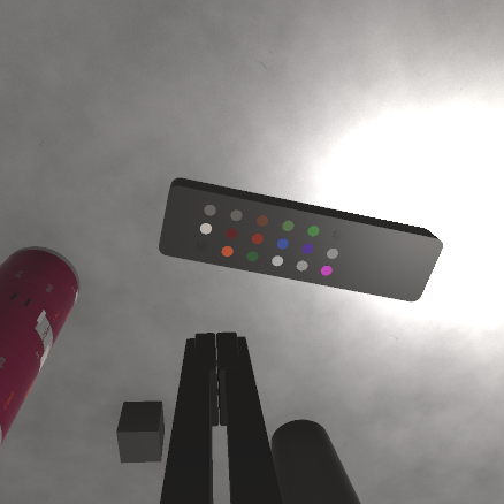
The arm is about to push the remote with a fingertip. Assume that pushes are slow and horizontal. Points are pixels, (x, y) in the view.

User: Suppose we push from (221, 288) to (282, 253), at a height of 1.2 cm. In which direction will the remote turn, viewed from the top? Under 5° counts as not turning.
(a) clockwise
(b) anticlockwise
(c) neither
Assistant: a
